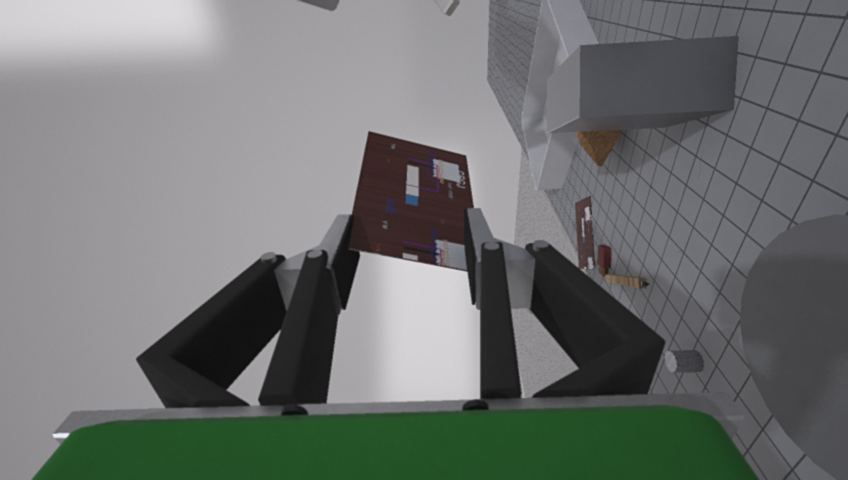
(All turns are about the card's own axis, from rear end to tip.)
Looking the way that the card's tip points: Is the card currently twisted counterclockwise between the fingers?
no
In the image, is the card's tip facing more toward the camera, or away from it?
away
